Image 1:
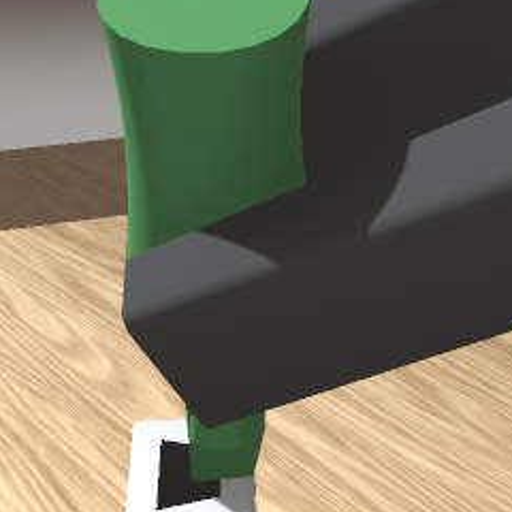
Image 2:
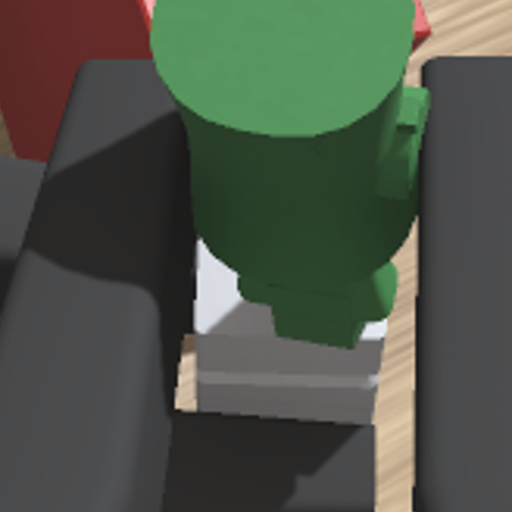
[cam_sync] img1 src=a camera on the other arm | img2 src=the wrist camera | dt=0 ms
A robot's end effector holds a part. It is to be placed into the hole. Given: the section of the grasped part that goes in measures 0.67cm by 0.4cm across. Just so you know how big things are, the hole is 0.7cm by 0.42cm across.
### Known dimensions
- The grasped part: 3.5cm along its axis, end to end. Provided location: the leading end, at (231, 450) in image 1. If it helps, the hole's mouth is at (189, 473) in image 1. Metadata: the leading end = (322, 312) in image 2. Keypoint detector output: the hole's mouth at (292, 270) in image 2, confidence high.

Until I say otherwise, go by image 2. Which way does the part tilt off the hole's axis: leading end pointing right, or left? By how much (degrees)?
right, 4.9°

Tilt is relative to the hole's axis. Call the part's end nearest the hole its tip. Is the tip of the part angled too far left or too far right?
Too far right

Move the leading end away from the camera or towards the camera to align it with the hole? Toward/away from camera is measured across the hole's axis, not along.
away

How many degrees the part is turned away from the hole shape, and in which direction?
10.3° clockwise

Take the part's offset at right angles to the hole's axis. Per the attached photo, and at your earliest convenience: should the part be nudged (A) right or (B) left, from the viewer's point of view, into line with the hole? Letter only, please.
B

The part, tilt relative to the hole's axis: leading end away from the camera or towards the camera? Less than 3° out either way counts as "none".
none
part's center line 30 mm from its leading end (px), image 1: (210, 73)
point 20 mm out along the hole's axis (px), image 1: (166, 223)
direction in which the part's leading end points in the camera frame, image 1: [0.03, 0.69, 0.73]
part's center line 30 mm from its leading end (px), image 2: (289, 76)
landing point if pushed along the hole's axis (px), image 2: (321, 315)
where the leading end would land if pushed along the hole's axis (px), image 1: (231, 454)
